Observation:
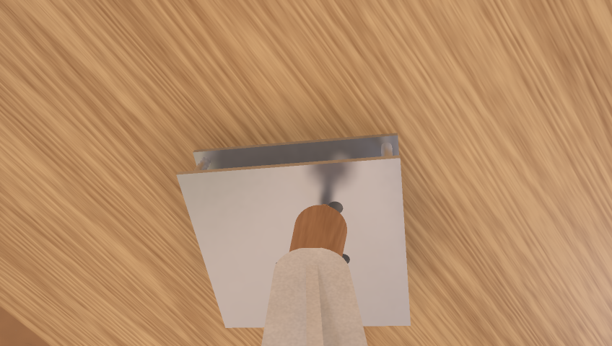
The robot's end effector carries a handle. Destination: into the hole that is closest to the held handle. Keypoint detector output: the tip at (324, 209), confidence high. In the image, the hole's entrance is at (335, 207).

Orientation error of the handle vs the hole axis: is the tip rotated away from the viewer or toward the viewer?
away
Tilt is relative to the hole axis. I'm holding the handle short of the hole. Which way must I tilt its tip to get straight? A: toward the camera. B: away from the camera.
A
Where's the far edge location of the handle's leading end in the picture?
(323, 216)
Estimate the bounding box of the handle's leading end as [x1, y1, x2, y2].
[318, 203, 331, 216]
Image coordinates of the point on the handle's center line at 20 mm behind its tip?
(321, 227)
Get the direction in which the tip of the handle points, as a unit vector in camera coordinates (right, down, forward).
[0.11, -0.28, 0.95]
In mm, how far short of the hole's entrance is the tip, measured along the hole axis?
3 mm
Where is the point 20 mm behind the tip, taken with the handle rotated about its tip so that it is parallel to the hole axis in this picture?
(320, 237)
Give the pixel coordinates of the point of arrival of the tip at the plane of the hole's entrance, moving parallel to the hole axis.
(325, 206)
